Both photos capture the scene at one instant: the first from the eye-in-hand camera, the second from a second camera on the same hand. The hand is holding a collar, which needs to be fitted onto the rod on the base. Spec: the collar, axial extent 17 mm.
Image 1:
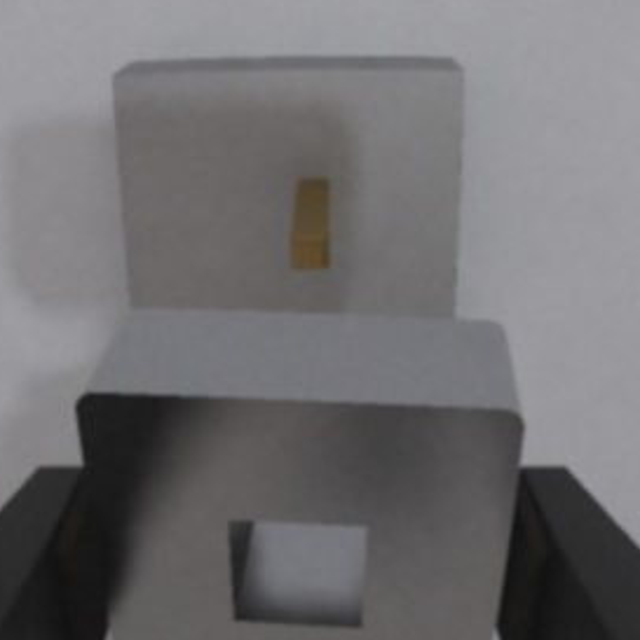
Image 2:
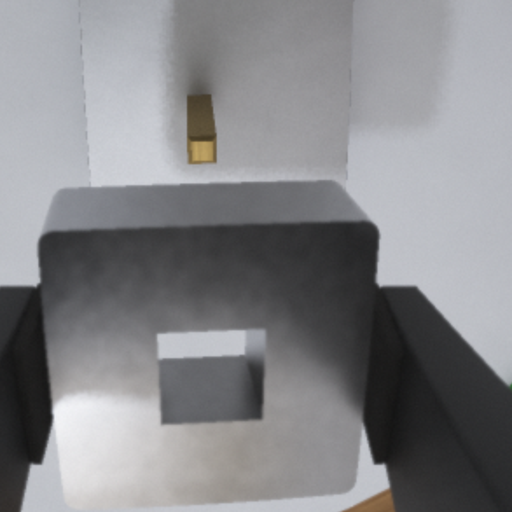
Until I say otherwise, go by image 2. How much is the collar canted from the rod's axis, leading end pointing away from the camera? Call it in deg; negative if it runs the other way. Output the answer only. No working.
4
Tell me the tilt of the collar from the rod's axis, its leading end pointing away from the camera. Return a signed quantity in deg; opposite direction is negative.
4
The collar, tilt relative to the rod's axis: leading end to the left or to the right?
left
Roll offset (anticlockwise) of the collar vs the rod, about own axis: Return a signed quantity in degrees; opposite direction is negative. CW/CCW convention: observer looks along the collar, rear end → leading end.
-1
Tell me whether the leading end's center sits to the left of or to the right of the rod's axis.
left
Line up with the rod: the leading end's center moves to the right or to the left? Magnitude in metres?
right, 0.0017 m
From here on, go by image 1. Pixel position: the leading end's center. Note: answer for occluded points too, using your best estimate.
(312, 473)
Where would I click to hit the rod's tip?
(309, 253)
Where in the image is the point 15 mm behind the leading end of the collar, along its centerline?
(298, 564)
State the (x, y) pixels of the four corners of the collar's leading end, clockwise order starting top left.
(120, 306), (508, 320), (473, 612), (153, 595)
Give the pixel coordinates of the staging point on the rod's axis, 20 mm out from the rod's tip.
(307, 293)
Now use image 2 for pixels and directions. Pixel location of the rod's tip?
(202, 151)
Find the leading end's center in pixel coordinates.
(200, 317)
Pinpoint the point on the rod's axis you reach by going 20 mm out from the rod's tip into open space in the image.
(204, 181)
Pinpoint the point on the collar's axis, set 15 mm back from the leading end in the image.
(210, 371)
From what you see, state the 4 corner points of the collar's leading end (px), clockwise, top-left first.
(51, 187), (343, 179), (327, 424), (72, 437)
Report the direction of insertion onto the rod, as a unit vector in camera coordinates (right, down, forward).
[-0.03, -0.42, 0.91]
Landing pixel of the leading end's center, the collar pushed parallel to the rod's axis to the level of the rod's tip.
(194, 152)
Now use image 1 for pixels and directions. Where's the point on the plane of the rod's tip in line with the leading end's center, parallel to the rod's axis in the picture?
(319, 252)
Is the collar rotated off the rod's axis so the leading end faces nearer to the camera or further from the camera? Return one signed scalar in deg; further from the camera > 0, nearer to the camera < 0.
-4
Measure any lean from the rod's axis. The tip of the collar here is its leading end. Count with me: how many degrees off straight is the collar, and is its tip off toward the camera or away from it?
4 degrees, toward the camera.
